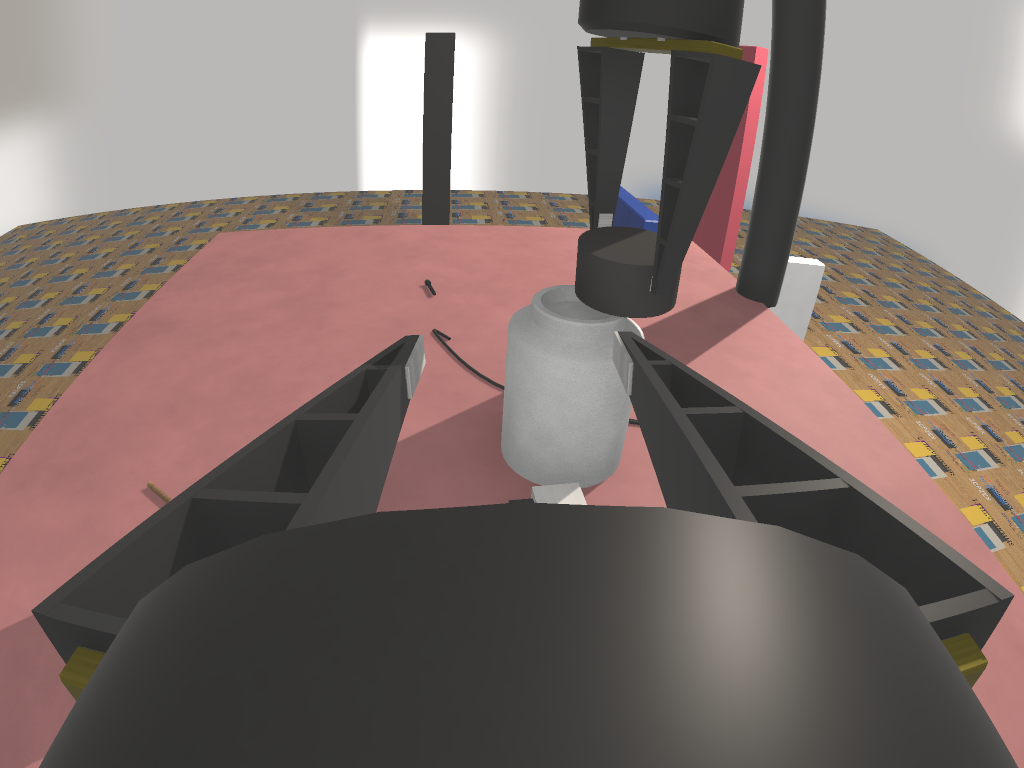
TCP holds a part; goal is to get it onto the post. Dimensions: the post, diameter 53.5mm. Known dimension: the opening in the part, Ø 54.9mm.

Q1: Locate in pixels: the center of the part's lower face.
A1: (625, 293)
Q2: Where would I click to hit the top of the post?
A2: (580, 302)
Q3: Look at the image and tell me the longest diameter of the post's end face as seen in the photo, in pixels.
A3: 93 px
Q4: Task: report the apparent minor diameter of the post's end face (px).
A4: 37 px
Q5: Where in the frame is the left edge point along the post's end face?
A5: (534, 296)
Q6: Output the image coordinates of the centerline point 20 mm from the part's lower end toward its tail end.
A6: (629, 262)
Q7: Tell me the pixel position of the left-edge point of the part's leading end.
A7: (574, 288)
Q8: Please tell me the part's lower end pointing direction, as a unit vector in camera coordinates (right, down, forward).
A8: [-0.01, 0.82, 0.58]
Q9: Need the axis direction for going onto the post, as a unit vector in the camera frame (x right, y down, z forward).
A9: [-0.06, 0.84, 0.53]
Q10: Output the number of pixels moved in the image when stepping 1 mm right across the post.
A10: 1.8
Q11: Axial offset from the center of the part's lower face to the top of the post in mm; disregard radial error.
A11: 2.1 mm
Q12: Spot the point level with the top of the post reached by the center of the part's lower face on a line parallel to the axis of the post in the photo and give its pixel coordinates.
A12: (625, 297)
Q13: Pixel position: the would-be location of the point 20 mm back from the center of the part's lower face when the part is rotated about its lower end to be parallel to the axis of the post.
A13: (630, 261)
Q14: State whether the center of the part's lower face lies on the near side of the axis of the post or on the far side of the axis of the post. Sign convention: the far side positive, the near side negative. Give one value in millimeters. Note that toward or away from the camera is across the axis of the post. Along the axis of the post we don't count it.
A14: 17.5
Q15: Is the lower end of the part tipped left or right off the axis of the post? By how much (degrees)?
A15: Right, 2°
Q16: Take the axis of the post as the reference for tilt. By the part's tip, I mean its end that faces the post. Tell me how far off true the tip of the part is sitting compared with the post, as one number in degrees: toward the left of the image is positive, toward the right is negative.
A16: -2°
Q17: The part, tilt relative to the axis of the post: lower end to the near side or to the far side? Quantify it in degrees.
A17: Far side, 3°
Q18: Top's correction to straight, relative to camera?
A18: 3° away from the camera.
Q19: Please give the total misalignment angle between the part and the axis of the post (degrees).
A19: 4°
